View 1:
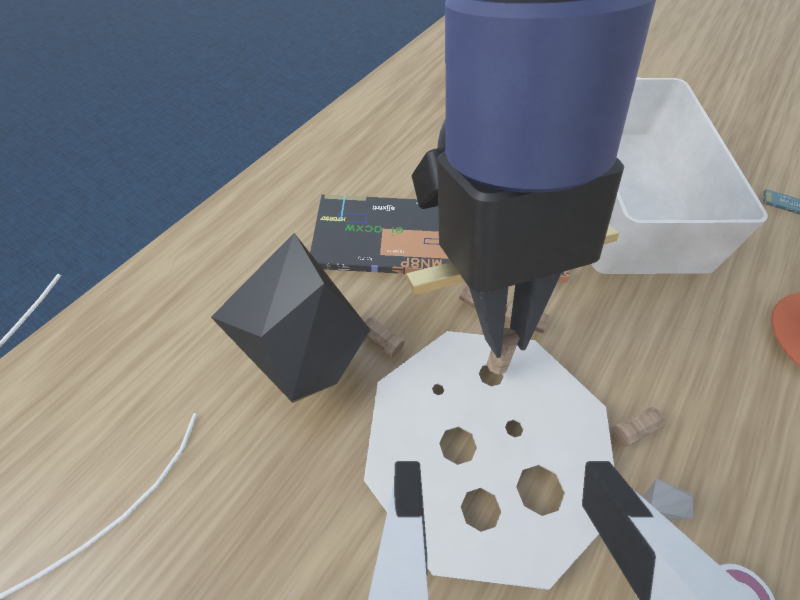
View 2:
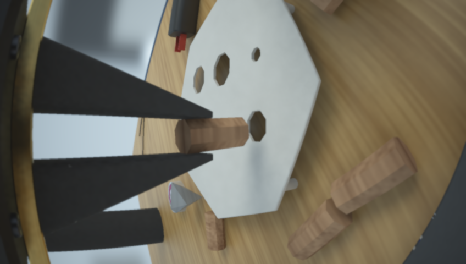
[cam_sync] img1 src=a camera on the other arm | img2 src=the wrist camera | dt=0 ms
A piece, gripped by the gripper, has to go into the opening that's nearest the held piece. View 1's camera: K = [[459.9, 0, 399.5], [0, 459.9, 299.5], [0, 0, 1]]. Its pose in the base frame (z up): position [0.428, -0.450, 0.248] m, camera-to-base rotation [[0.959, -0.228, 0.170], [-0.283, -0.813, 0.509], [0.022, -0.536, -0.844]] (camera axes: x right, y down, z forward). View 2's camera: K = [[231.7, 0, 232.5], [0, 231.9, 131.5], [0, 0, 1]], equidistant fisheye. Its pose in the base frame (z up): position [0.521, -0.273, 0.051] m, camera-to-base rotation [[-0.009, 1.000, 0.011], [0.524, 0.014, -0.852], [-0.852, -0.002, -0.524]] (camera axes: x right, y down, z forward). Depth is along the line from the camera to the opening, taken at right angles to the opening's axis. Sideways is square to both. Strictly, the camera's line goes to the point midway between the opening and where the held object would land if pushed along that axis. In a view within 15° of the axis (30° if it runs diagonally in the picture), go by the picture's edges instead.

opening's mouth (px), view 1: x=491, y=374
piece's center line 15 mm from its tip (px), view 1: x=502, y=350
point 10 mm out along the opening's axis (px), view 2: x=237, y=126
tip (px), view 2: x=238, y=131
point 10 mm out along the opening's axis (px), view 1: x=494, y=367
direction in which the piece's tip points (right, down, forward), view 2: [0.76, -0.07, 0.65]
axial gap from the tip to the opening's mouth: 10.2 mm

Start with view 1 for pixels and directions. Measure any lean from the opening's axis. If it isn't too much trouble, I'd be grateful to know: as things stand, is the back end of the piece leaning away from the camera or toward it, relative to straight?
Away

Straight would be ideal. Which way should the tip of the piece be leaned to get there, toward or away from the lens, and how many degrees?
Away from the lens, 9°
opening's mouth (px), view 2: x=255, y=126

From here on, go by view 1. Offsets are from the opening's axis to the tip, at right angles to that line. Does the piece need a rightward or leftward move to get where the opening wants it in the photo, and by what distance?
Leftward, 0.9 mm

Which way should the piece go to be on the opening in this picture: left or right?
left
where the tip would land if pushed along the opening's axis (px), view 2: x=257, y=131
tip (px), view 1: x=497, y=365

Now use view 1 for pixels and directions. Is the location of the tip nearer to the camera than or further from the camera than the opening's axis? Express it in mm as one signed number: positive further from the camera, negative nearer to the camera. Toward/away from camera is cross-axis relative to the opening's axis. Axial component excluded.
2.6
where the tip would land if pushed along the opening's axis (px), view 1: x=494, y=371
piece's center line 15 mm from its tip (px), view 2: x=210, y=134

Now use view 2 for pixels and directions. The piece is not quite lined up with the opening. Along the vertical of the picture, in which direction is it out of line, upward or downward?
Downward
